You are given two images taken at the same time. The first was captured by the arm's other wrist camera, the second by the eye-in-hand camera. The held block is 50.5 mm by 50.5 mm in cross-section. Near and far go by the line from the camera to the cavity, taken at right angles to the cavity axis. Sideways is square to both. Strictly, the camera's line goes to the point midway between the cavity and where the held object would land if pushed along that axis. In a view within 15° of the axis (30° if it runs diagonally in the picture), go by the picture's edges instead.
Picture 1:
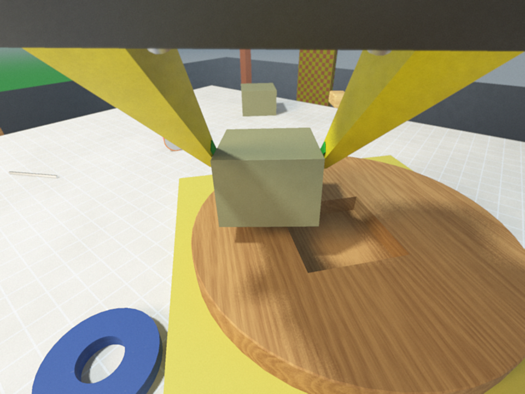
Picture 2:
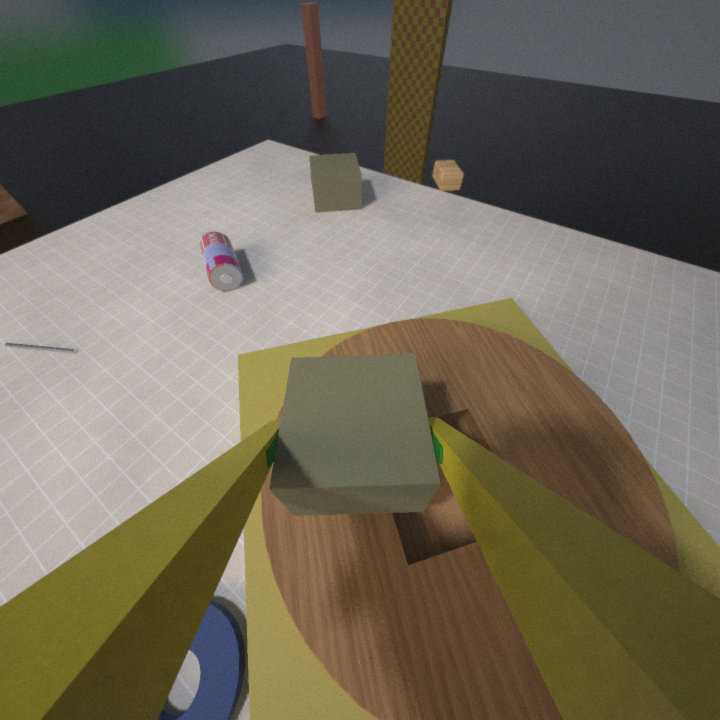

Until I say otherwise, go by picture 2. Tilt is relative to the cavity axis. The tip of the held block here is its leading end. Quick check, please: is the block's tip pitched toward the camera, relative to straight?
Yes
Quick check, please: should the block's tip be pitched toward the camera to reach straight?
No
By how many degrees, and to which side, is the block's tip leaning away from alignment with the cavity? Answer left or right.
3.2 degrees, right
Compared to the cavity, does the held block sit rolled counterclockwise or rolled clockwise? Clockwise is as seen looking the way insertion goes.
Clockwise
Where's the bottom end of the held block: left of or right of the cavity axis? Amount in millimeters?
Left, 39 mm
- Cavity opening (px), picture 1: (336, 228)
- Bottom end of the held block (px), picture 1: (268, 201)
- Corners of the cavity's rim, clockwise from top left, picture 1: (277, 207), (356, 196), (409, 254), (307, 273)
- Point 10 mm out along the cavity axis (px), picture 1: (339, 214)
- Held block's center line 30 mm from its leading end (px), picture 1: (267, 153)
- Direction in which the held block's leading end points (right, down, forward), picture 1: [0.03, 0.87, 0.49]
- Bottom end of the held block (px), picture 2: (357, 451)
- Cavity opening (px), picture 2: (442, 475)
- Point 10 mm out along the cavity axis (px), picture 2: (448, 469)
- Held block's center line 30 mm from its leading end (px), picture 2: (354, 419)
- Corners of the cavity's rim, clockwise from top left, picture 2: (368, 435), (468, 408), (530, 523), (408, 565)
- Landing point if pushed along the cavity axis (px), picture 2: (357, 459)
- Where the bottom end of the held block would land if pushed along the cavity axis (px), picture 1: (268, 218)
